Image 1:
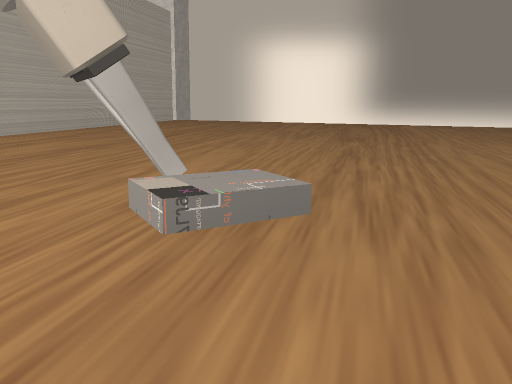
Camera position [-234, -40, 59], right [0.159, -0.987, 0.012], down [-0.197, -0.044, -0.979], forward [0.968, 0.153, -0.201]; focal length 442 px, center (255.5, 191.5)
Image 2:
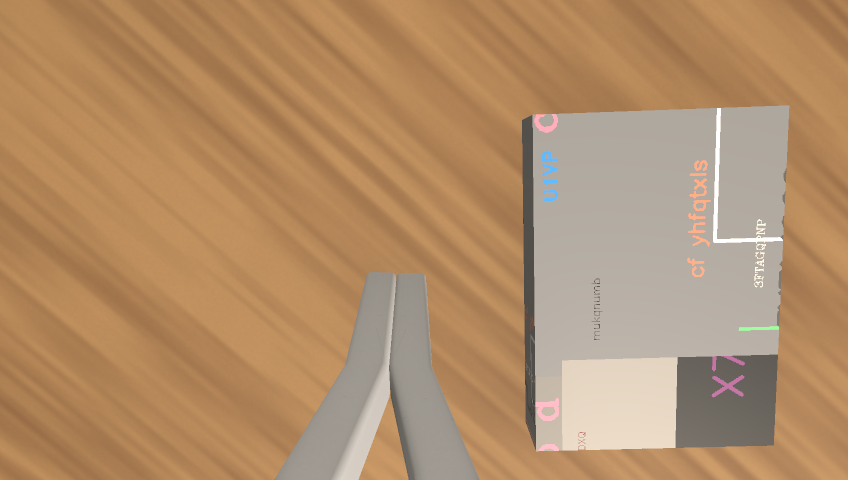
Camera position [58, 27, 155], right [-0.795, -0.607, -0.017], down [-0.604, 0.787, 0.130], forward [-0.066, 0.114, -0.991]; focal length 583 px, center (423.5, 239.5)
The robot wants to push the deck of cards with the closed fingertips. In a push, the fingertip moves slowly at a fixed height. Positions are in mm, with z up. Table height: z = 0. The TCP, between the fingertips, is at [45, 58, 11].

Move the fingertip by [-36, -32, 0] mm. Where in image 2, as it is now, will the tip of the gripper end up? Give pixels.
[588, 280]

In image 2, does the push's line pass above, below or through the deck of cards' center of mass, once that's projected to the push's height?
Through it

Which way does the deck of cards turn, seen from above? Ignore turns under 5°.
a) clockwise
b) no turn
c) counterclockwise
b
